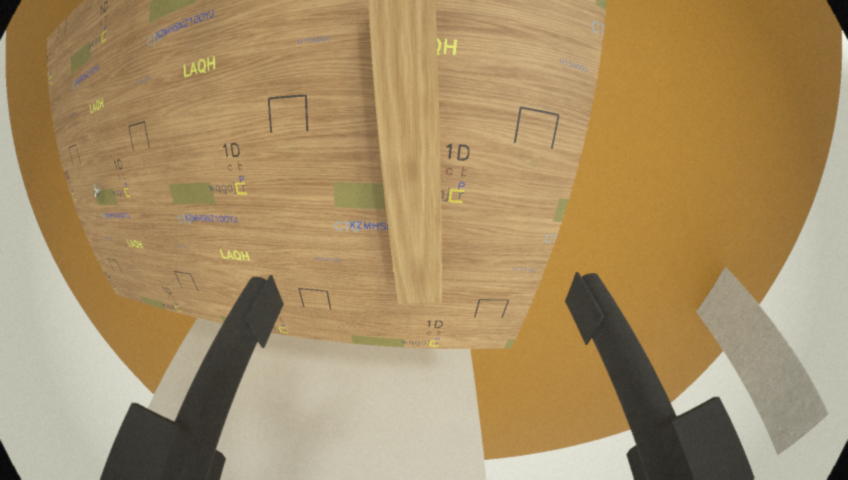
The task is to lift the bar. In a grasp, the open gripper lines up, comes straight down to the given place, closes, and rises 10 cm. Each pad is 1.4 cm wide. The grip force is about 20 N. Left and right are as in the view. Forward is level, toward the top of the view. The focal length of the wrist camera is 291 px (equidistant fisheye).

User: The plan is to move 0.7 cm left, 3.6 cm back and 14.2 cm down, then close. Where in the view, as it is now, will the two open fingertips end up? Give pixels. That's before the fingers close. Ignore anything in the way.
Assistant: [351, 202] and [476, 201]

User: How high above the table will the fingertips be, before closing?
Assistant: 2.5 cm

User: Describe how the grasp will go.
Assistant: It's held firmly, and lifts cleanly.

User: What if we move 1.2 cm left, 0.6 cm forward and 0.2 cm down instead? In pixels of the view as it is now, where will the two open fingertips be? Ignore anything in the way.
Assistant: [246, 270] and [540, 270]

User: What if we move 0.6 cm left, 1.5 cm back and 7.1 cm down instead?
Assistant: [324, 223] and [502, 221]

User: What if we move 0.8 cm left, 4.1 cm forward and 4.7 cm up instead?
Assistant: [101, 287] and [705, 290]

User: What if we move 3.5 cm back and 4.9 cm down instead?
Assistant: [330, 276] and [516, 274]

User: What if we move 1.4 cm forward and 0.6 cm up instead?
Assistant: [259, 267] and [589, 264]

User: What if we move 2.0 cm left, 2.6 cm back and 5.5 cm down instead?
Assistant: [297, 256] and [480, 255]

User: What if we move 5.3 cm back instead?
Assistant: [316, 372] and [532, 370]
